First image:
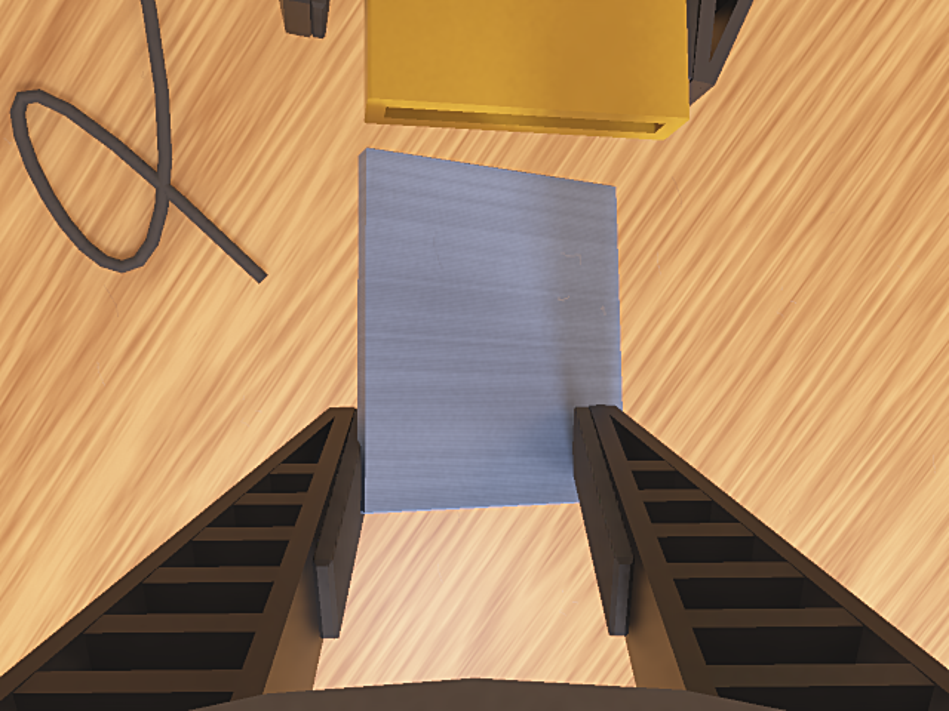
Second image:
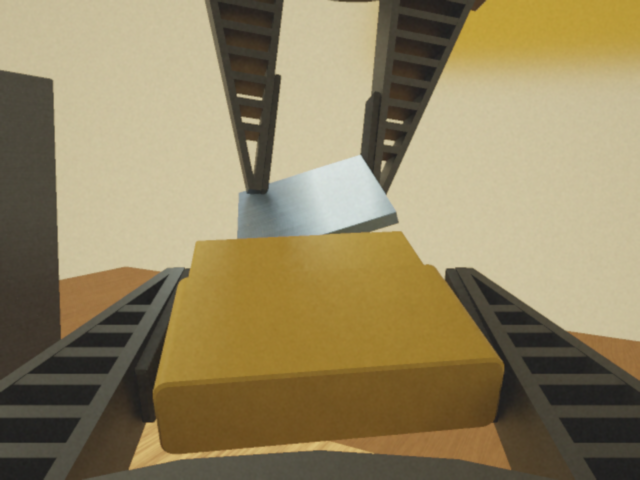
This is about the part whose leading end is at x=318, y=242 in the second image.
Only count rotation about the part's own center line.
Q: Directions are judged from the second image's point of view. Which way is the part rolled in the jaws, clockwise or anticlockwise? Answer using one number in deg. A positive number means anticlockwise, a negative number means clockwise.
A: 26
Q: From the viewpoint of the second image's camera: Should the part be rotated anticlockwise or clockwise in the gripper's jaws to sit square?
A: Clockwise
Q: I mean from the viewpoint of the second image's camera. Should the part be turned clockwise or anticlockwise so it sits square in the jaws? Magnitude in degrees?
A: Clockwise, 26°
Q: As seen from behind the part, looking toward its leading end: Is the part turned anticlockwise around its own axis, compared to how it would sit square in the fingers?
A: No
